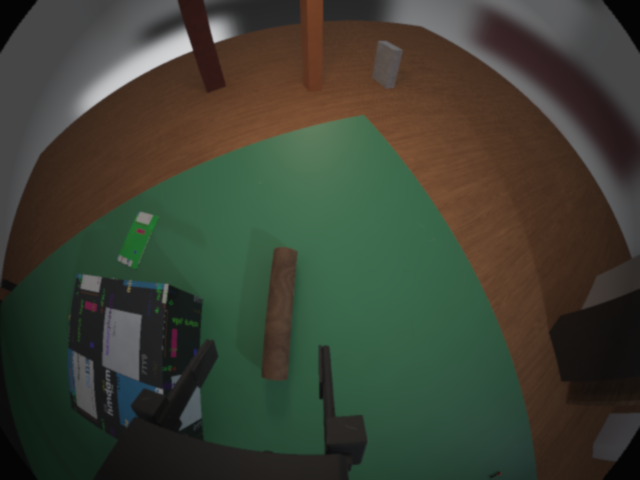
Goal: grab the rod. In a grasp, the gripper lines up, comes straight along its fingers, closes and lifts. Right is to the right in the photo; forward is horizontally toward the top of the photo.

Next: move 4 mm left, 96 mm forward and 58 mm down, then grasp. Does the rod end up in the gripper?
No
